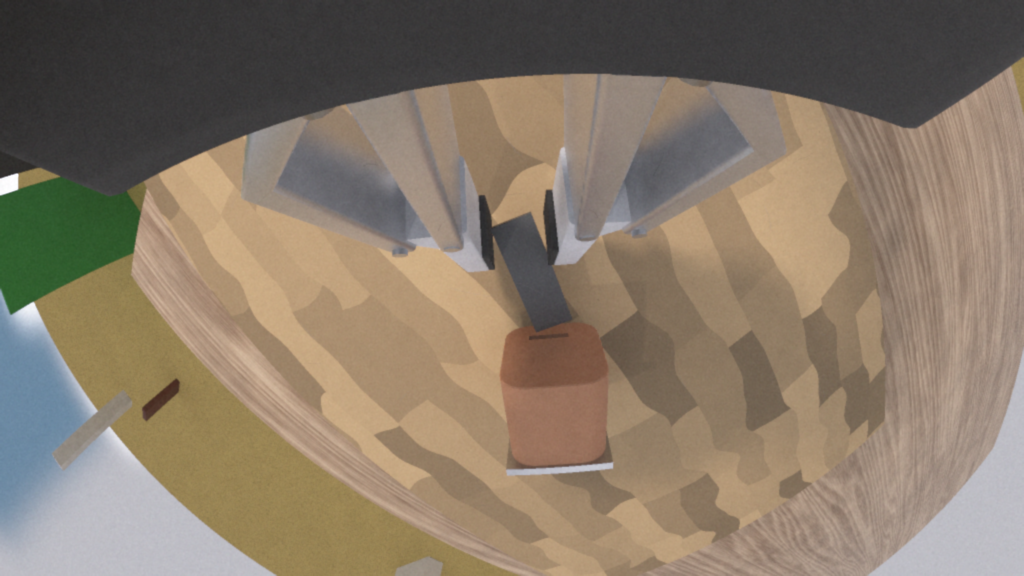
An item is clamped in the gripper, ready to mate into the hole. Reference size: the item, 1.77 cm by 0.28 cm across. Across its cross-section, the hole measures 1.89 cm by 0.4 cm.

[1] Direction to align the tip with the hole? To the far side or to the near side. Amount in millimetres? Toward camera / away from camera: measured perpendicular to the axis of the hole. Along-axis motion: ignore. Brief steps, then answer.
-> Tip at (554,324), hole at (548,336)
Gap along the axis ≈ 7.6 mm
Pushed straight in, it lands at (555,339)
Its miss has a component of 3.2 px to the near side
Scale that way ≈ 1.02 px/mm
Offset = 3.2 / 1.02 = 3.1 mm
So: 3.1 mm to the far side
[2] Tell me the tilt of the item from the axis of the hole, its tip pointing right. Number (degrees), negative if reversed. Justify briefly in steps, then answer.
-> Tip at (554,324)
50 mm back along its center line: (513,226)
If it were straight, that would be at (545,216)
The difference has a component of 32.5 px left
At about 2.44 px/mm, that's 32.5 / 2.44 = 13.3 mm
Its back end leans asin(13.3 / 50) = 15° that way, so its tip points right
So: 15
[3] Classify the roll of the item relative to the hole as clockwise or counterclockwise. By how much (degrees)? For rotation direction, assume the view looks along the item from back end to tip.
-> 3° counterclockwise
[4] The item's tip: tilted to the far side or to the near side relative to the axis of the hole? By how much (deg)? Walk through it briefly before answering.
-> If it were straight, the item would be seen about 63° from end-on
It's seen about 59° from end-on
Its back end leans 63 - 59 = 4° to the near side, so its tip points to the far side
So: 4° to the far side
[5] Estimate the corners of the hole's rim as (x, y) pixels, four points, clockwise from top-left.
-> (529,336), (568,332), (568,336), (528,339)
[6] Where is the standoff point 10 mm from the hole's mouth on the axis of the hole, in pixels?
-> (547,317)
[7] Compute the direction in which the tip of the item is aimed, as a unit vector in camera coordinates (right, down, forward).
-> [0.38, 0.84, 0.39]
